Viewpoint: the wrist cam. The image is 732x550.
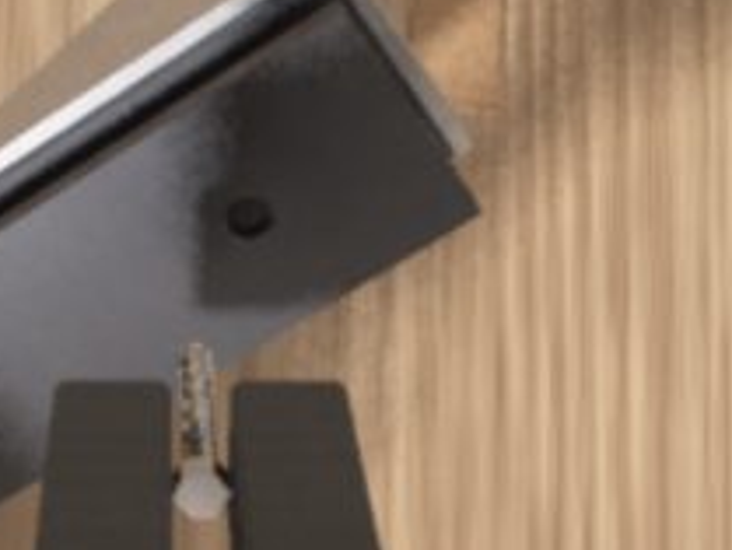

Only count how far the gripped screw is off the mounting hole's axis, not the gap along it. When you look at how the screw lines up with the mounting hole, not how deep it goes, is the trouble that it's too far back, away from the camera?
Yes
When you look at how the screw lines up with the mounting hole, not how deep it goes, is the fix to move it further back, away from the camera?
No
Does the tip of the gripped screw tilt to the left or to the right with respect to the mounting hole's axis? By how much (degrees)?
0°
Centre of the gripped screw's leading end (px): (195, 355)
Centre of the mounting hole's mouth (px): (248, 222)
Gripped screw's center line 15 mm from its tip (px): (199, 444)
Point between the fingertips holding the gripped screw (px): (199, 450)
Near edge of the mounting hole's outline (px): (246, 202)
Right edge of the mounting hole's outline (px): (269, 220)
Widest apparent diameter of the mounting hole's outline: 43 px
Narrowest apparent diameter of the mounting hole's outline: 38 px
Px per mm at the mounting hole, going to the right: 10.1
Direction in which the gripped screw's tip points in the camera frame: [0.00, -0.33, 0.94]
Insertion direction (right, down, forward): [0.00, -0.35, 0.94]
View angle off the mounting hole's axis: 26°
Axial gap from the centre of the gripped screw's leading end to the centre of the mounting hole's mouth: 11.7 mm
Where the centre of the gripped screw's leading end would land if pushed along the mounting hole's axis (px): (192, 295)
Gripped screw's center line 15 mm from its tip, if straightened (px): (199, 448)
